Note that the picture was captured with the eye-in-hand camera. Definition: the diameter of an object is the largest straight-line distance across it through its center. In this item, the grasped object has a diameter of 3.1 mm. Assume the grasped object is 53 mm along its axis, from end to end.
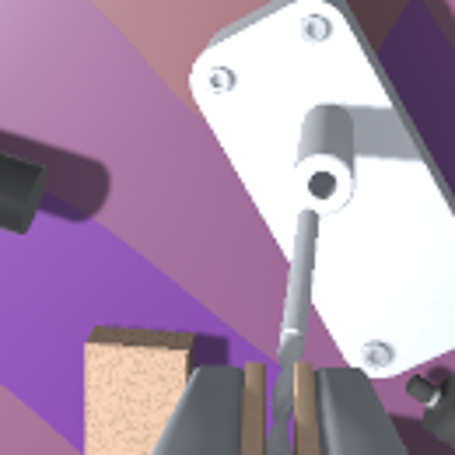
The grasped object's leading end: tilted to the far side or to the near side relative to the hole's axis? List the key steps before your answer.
If it were straight, the grasped object would be seen about 19° from end-on
It's seen about 38° from end-on
Its tail end leans 38 - 19 = 19° to the far side, so its leading end points to the near side
Final answer: Near side
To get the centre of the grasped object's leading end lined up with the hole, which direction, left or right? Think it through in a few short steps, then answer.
Leading end at (308, 216), hole at (323, 185)
Gap along the axis ≈ 9.8 mm
Pushed straight in, it lands at (311, 194)
Its miss has a component of 10.9 px left
Scale that way ≈ 6.93 px/mm
Offset = 10.9 / 6.93 = 1.6 mm
Final answer: Right
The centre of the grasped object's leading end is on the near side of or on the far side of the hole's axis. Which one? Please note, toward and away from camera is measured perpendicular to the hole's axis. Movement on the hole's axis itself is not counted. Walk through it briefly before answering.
Leading end at (308, 216), hole at (323, 185)
Gap along the axis ≈ 9.8 mm
Pushed straight in, it lands at (311, 194)
Its miss has a component of 10.2 px to the far side
Scale that way ≈ 6.6 px/mm
Offset = 10.2 / 6.6 = 1.5 mm
Final answer: Far side
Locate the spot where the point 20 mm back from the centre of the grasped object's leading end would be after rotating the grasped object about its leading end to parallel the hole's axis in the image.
(302, 270)
